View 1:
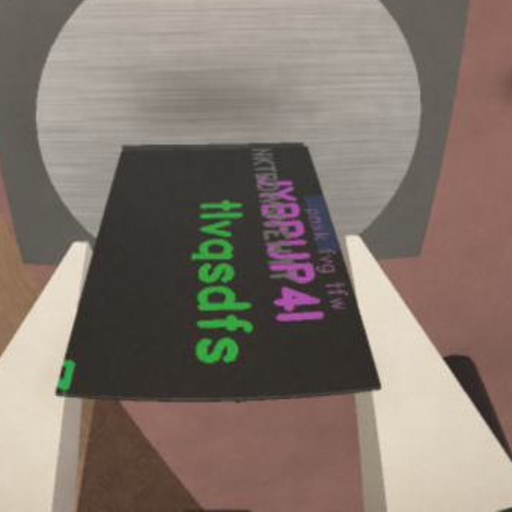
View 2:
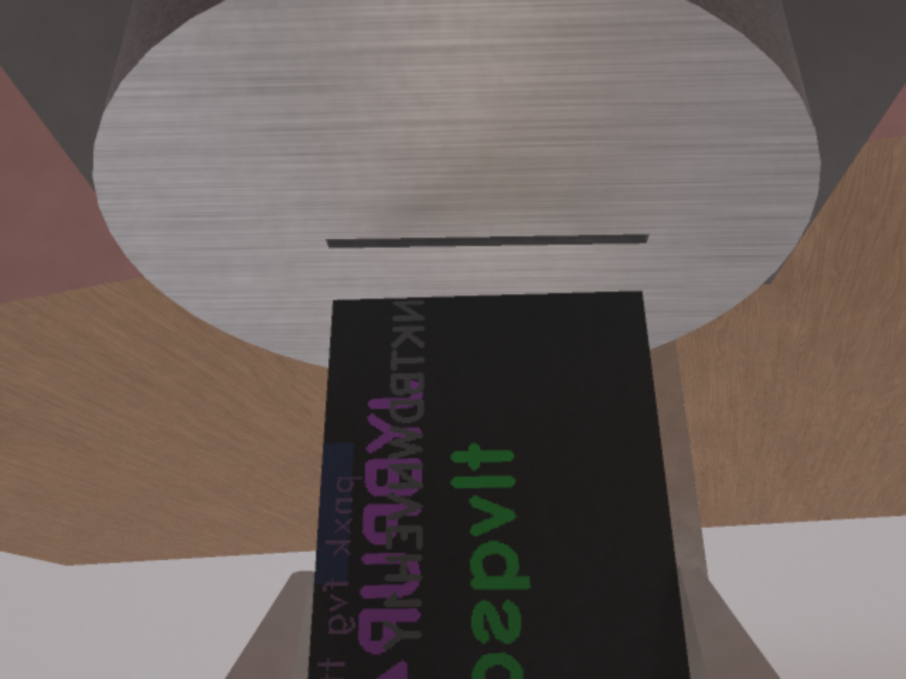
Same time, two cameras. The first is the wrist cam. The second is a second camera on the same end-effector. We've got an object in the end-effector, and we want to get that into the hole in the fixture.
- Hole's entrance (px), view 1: [213, 148]
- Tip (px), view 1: [214, 150]
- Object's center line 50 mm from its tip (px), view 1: [216, 263]
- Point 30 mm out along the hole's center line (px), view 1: [215, 206]
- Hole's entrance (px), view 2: [486, 241]
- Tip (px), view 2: [486, 295]
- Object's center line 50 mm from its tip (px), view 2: [494, 595]
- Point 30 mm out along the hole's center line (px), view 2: [489, 401]
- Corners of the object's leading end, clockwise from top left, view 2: [340, 298], [634, 290], [633, 292], [341, 301]
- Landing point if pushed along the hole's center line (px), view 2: [485, 254]
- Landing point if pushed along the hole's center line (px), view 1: [213, 136]
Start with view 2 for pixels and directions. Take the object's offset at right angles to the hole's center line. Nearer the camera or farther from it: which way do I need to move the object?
Nearer the camera.
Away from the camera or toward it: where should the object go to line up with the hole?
Toward it
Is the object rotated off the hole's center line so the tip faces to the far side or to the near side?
Near side
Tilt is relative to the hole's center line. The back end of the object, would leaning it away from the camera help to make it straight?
No
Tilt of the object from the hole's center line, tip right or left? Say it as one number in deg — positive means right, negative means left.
-1
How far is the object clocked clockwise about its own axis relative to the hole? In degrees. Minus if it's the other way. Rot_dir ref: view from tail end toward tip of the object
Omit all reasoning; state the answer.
-1
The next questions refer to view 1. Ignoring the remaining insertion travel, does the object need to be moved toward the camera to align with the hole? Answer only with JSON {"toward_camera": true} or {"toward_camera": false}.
{"toward_camera": false}
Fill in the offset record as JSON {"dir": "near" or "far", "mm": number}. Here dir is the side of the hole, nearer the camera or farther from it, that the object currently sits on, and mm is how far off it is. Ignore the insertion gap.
{"dir": "near", "mm": 4.2}
